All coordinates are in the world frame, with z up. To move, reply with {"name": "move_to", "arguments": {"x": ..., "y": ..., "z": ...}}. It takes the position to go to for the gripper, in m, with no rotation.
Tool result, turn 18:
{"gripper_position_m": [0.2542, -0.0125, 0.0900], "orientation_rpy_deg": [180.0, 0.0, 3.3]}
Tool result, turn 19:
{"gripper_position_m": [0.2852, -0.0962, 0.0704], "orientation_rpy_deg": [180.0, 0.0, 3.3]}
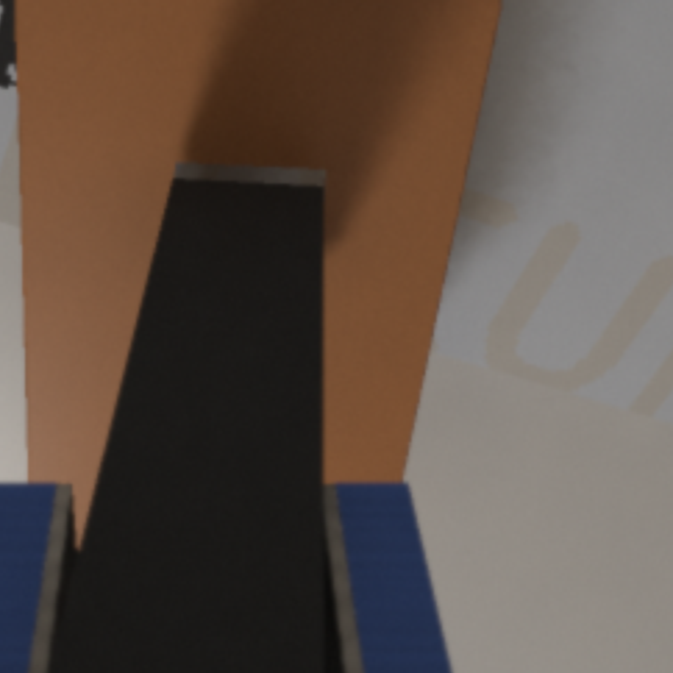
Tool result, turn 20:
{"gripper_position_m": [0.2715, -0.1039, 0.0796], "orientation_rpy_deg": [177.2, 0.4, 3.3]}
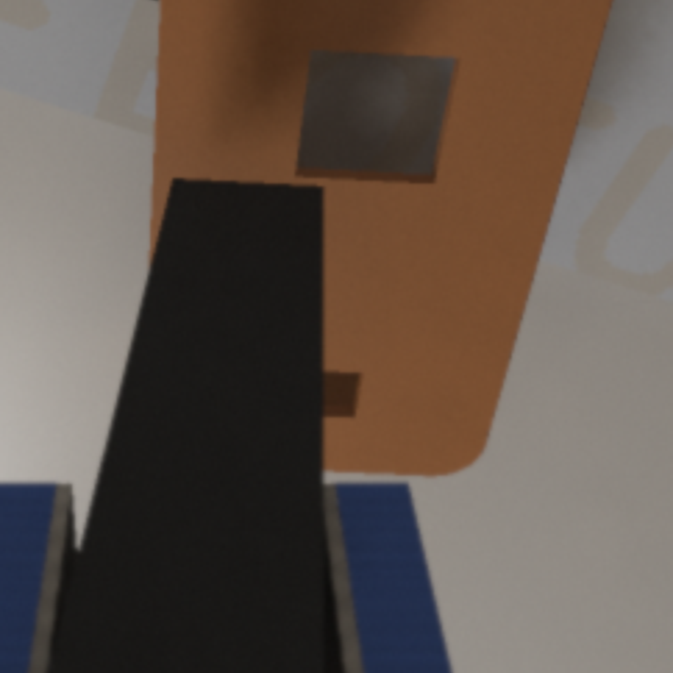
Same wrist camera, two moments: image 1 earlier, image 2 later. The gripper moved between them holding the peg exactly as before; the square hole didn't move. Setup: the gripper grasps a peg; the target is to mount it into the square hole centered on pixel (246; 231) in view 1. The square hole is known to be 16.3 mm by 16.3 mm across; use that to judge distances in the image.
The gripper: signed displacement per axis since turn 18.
[0.0173, -0.0914, -0.0104]
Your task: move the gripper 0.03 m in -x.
{"name": "move_to", "arguments": {"x": 0.2415, "y": -0.1039, "z": 0.0796}}
